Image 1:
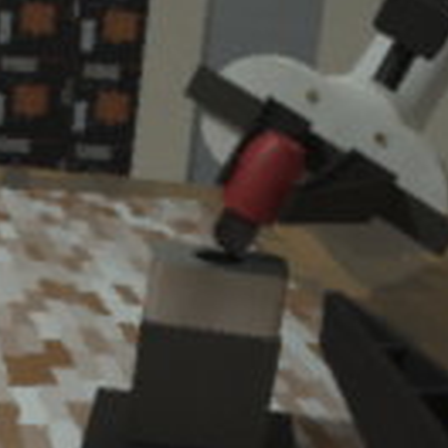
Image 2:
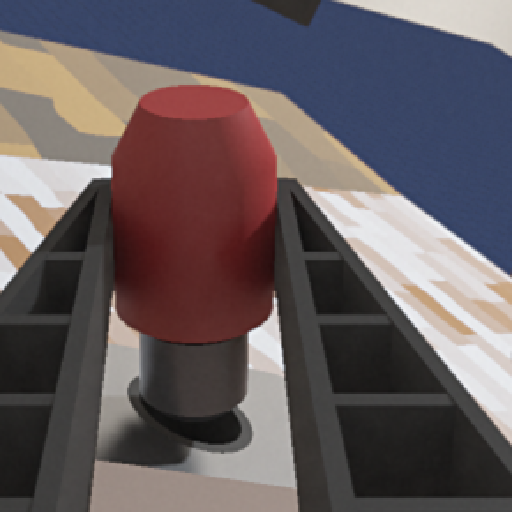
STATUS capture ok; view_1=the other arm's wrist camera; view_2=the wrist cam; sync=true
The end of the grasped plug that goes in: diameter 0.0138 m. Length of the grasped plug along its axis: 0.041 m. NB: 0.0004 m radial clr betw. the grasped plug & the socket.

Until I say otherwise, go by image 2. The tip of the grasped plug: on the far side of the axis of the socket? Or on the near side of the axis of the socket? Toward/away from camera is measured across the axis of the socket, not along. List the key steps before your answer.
Image 2: leading end at x=194, y=402, socket at x=190, y=411
Image 1: leading end at x=226, y=245, socket at x=219, y=257
Let g be the gap along the axis, d the offset away from image 2's camera, and s the offset to the right in image 2
s ≈ -0.1 mm
In image 2 it looks 1.3 mm out along the axis: 0.89 g + 0.47 d = 1.3
In image 1 it looks 4.3 mm out along the axis: 0.97 g - 0.23 d + 0.12 s = 4.3
Solving: g = 3.5 mm, d = -3.9 mm
Final answer: Near side
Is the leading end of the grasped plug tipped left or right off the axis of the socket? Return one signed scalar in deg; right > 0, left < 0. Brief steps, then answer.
Leading end at x=194, y=402
30 mm back along its center line: x=194, y=184
If it were straight, that would be at x=284, y=198
The difference has a component of 87.3 px left
At about 8.31 px/mm, that's 87.3 / 8.31 = 10.5 mm
Its rear end leans asin(10.5 / 30) = 20° that way, so its leading end points right
Final answer: 20
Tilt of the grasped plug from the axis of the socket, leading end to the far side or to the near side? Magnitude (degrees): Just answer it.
6° to the far side
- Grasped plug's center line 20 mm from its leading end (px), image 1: x=255, y=194
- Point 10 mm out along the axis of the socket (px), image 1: x=223, y=228
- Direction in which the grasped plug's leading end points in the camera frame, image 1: [-0.42, 0.80, 0.42]
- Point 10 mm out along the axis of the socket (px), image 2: x=218, y=348
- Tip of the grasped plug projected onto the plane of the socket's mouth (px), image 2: x=184, y=424
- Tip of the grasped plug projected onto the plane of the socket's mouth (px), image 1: x=225, y=255
